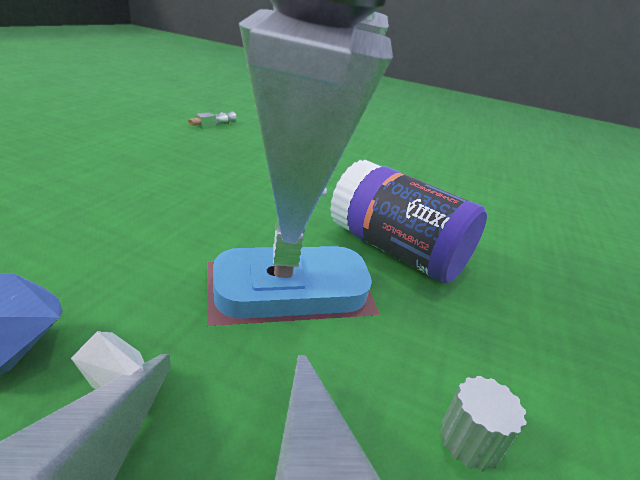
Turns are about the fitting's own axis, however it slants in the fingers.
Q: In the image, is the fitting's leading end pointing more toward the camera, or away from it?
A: away
